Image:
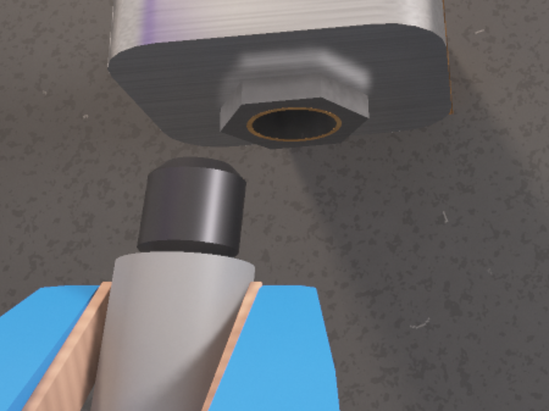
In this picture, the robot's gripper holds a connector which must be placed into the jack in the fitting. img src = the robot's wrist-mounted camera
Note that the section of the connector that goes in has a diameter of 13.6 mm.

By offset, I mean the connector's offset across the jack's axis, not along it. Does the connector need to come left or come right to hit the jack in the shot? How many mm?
Right, 14 mm
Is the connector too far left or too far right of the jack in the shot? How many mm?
Left, 14 mm
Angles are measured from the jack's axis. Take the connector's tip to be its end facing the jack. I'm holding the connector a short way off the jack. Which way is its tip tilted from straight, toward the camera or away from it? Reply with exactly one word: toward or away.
toward
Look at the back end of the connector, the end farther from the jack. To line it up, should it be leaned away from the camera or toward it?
Toward it
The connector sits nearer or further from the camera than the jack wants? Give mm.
Nearer, 15 mm.
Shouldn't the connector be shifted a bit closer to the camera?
No
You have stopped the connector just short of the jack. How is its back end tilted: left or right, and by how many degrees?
Left, 5°
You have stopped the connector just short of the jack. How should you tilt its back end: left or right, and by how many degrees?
Right, 5°
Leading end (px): (199,166)
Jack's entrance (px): (294,124)
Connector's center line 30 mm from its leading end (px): (170,390)
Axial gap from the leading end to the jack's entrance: 12 mm
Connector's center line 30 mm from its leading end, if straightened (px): (190,389)
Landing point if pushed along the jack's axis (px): (202,90)
